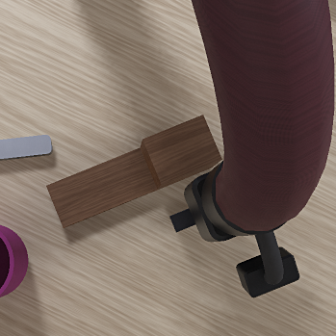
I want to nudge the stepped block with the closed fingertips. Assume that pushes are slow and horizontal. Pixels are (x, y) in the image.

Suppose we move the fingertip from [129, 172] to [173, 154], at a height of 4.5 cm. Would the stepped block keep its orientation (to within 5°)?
Yes.
